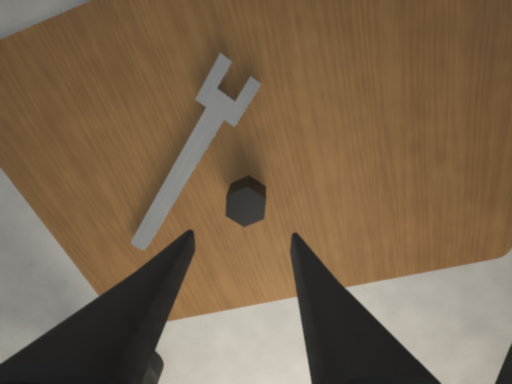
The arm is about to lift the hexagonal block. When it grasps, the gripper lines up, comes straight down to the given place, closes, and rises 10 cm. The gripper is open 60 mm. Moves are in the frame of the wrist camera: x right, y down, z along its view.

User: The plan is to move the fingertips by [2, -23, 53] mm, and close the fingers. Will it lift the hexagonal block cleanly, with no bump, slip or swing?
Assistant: Yes.

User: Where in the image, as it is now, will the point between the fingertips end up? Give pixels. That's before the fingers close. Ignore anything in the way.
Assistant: [248, 200]

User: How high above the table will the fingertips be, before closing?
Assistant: 13 mm
